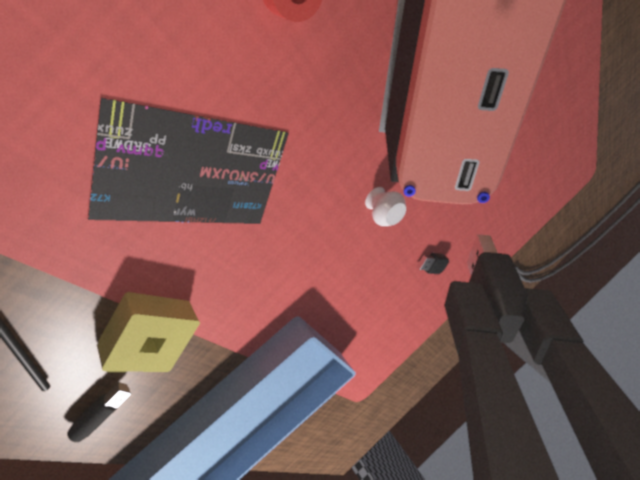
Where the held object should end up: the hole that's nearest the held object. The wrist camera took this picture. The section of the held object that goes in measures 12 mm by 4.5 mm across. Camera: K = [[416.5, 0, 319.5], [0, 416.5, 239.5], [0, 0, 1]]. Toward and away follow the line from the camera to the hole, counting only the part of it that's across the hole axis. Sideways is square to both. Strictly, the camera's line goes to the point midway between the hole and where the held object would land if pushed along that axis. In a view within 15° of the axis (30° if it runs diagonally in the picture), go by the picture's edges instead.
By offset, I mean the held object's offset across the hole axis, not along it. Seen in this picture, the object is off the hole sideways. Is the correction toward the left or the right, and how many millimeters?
Toward the right, 5 mm
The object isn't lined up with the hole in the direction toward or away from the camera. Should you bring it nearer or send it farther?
Nearer
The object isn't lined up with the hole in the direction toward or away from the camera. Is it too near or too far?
Too far
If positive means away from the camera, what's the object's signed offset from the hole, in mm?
+1 mm
